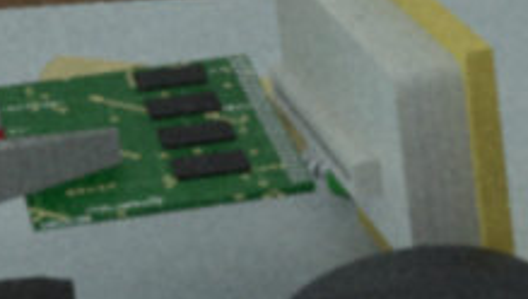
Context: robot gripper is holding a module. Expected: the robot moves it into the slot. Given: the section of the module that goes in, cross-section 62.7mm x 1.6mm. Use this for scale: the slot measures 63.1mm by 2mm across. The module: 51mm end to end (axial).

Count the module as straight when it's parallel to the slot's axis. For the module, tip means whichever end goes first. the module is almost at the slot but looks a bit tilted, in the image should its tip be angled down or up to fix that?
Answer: its tip should be angled up.
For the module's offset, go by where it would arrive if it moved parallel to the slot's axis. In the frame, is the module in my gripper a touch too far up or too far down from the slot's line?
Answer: up
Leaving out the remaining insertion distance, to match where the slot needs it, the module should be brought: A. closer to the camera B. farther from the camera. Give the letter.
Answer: A
